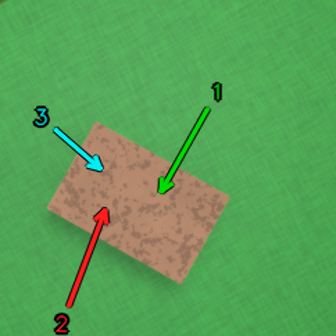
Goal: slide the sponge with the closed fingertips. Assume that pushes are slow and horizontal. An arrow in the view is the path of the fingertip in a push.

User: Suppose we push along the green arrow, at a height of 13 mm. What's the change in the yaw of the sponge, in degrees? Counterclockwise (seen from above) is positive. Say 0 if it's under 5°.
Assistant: -14
